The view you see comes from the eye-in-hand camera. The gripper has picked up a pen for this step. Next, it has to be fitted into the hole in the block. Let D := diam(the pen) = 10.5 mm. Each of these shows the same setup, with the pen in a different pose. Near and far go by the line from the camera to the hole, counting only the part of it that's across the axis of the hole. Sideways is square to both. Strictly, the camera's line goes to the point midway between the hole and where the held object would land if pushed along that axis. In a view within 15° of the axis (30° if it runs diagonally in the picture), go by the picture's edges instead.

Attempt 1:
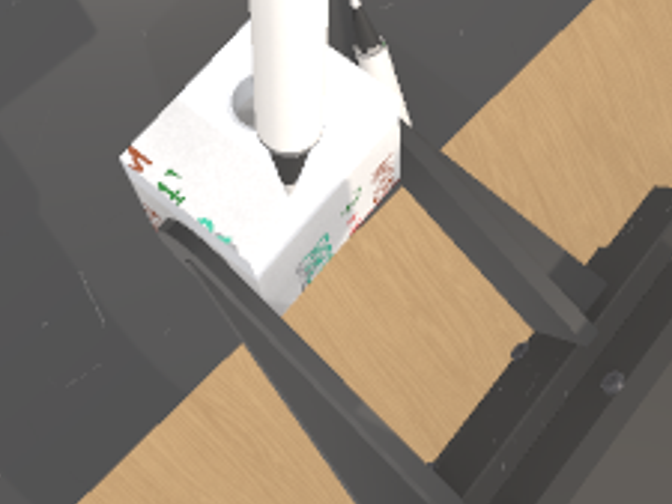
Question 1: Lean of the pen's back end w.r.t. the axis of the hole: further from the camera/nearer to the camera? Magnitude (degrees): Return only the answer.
4 degrees further
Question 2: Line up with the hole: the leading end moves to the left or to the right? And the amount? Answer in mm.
0.9 mm left
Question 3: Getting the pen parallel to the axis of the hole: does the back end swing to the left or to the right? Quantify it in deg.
6 degrees left
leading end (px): x=289, y=192
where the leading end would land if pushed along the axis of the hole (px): x=293, y=211
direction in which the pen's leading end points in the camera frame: [-0.01, 0.54, 0.84]

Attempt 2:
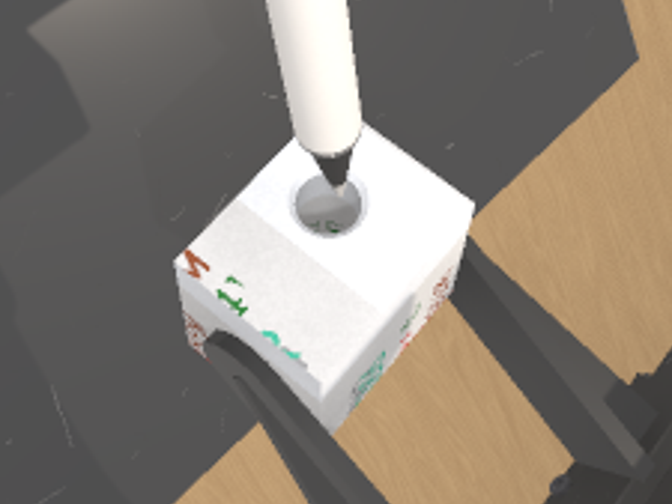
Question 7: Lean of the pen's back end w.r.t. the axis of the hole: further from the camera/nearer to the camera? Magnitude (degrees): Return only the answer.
0 degrees
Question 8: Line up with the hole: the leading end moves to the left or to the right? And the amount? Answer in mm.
1.8 mm left
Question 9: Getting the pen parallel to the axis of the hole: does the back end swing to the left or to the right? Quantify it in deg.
6 degrees right
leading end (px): x=339, y=194
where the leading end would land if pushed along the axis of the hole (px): x=339, y=200
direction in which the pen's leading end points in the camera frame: [0.09, 0.54, 0.83]

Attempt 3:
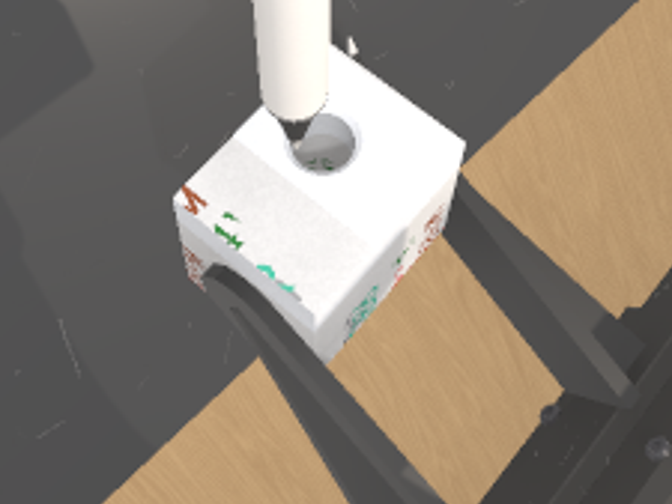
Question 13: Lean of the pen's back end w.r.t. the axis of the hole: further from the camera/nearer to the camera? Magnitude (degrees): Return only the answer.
4 degrees nearer
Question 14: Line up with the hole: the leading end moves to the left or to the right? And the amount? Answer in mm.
4.6 mm right
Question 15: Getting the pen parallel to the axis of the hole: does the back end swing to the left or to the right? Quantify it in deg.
0 degrees
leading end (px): x=296, y=146
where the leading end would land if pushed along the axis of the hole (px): x=296, y=152
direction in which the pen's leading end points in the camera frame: [0.00, 0.44, 0.90]

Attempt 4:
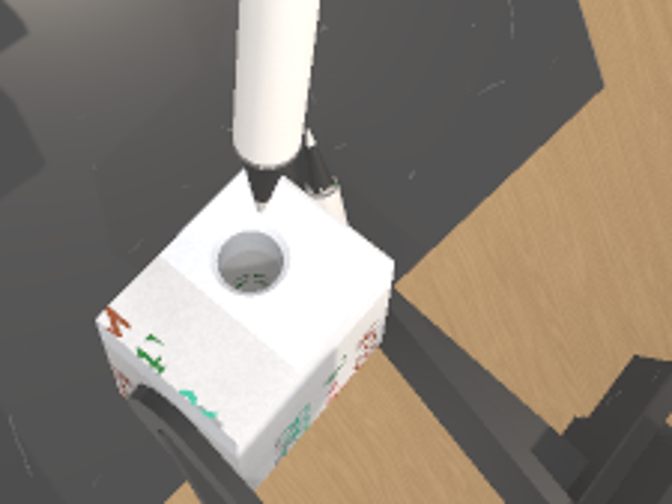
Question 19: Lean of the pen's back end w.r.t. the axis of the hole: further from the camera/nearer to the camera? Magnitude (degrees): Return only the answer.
3 degrees further
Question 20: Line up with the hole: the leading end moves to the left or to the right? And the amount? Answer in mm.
2.2 mm left
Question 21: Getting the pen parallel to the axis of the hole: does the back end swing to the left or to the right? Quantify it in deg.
4 degrees left
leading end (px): x=260, y=211
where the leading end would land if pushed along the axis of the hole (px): x=261, y=237
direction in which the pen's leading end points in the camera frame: [-0.07, 0.58, 0.81]

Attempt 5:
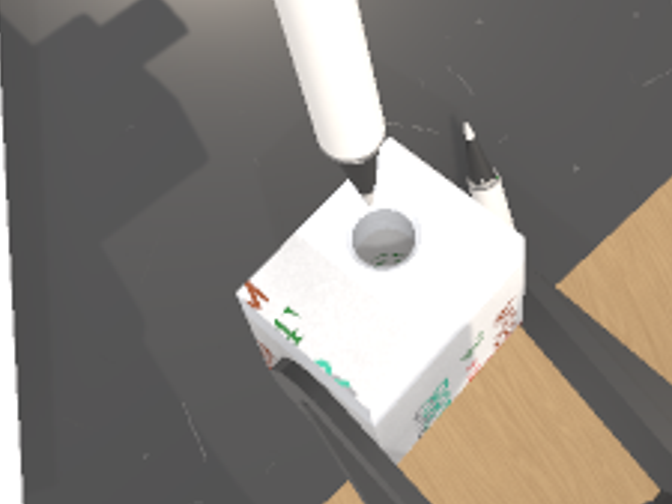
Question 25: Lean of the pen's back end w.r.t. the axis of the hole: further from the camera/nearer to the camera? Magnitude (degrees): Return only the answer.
2 degrees further
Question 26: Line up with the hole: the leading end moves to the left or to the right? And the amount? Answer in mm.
1.2 mm right
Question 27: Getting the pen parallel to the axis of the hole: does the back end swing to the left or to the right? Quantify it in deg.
2 degrees right
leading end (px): x=370, y=202
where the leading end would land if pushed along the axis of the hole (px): x=378, y=244
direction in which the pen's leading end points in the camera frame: [0.16, 0.56, 0.81]

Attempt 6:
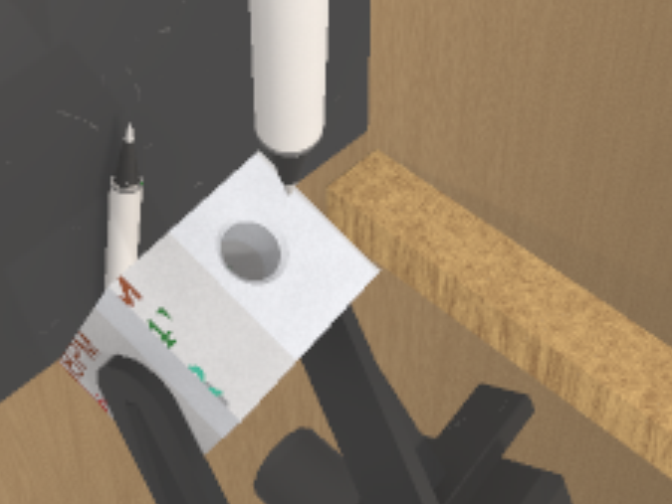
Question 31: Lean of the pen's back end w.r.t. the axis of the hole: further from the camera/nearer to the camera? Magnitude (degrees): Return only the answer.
13 degrees nearer
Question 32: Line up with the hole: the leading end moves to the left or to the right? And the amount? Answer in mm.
1.3 mm right
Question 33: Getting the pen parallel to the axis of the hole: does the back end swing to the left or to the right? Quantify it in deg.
16 degrees right
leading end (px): x=289, y=192
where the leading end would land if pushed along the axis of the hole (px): x=250, y=239
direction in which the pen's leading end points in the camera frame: [-0.01, 0.54, 0.84]

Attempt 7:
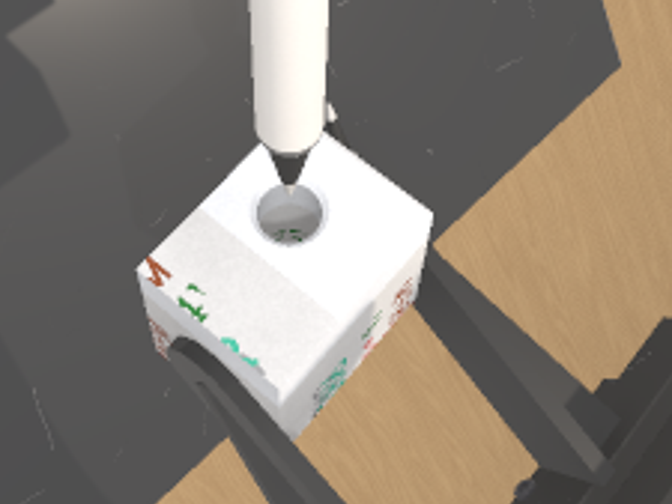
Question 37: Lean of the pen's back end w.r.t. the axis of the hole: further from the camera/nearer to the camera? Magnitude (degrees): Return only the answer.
0 degrees
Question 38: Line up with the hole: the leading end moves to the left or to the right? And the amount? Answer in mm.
0.0 mm
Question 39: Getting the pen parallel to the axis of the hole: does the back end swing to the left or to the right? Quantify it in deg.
0 degrees
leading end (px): x=289, y=192
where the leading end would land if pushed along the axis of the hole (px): x=289, y=209
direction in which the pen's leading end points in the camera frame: [-0.01, 0.54, 0.84]

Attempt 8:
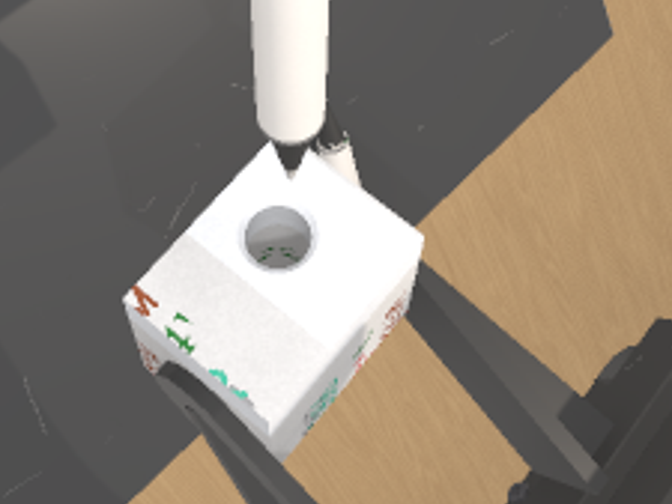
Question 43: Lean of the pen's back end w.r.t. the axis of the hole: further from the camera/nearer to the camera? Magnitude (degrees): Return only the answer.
1 degree further
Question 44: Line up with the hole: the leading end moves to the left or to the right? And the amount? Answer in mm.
2.3 mm left
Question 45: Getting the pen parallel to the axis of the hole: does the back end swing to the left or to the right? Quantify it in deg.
0 degrees
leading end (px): x=291, y=177
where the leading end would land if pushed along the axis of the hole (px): x=291, y=188
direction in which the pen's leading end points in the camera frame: [-0.01, 0.51, 0.86]
